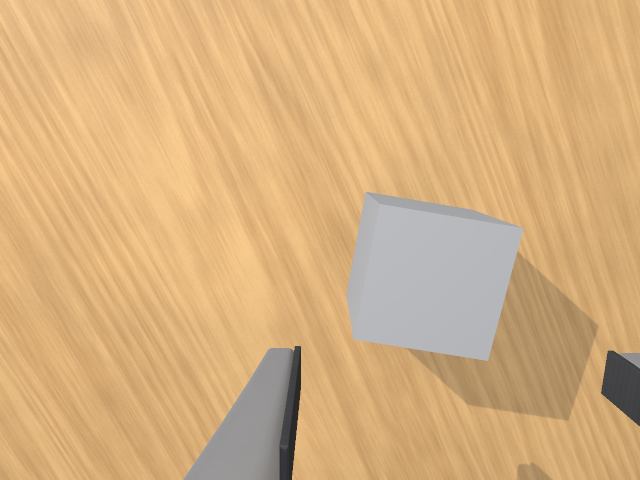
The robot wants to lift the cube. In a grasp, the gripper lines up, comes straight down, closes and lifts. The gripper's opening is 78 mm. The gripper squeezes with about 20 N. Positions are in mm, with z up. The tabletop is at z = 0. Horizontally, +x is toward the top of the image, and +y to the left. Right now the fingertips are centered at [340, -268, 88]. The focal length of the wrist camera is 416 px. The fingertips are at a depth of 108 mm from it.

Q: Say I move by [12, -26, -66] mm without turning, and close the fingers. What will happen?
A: A finger hits the cube on the way in.

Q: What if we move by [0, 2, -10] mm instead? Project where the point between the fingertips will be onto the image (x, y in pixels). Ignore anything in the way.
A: [433, 352]

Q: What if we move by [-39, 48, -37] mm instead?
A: [284, 414]

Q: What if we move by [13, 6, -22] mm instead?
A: [413, 292]

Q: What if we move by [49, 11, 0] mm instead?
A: [416, 178]

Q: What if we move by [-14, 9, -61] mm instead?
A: [381, 326]

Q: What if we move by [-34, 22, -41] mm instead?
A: [352, 397]

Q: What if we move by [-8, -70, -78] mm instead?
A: [556, 298]
